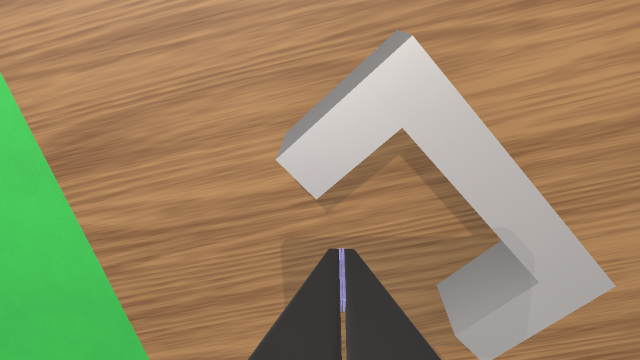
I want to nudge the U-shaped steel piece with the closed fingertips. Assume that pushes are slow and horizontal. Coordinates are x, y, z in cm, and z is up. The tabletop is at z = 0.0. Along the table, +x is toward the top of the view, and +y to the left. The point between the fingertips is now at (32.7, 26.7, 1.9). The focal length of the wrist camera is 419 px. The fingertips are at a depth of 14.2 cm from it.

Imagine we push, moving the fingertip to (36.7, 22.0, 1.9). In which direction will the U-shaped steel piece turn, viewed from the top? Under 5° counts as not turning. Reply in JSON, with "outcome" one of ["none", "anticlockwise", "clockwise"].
{"outcome": "clockwise"}

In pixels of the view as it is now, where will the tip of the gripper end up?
(501, 141)

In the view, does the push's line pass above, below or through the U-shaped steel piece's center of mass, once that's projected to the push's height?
Above it

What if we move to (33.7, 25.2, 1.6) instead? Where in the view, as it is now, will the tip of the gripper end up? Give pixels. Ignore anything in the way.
(386, 223)

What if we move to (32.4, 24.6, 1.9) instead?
(403, 262)
